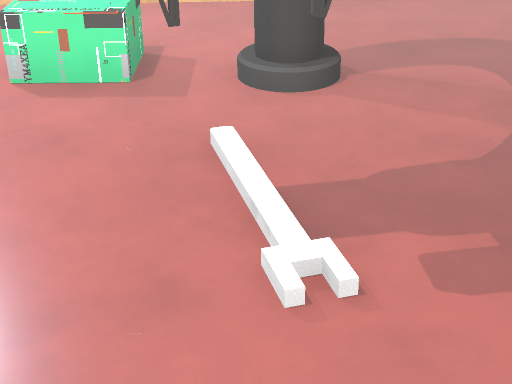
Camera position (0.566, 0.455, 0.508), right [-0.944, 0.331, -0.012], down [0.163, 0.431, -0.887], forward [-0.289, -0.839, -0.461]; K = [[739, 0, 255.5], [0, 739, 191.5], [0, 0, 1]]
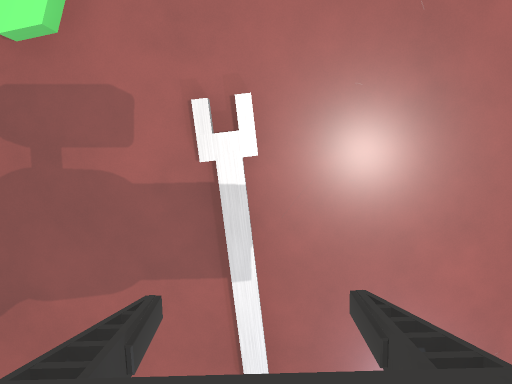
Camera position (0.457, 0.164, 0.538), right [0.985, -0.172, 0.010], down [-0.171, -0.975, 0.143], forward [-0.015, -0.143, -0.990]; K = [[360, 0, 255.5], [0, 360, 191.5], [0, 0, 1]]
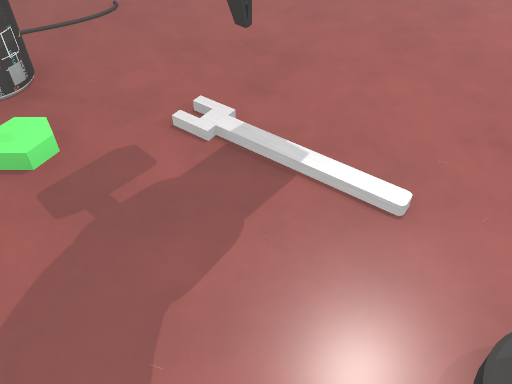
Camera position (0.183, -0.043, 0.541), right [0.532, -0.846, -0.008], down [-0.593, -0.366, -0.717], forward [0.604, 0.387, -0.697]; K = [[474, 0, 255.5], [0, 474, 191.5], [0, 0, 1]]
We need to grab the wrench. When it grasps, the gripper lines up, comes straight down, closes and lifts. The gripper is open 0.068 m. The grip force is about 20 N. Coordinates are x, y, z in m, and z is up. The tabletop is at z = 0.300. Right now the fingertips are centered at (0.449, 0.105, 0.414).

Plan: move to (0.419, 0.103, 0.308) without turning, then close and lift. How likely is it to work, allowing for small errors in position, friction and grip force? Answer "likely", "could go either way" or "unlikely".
could go either way
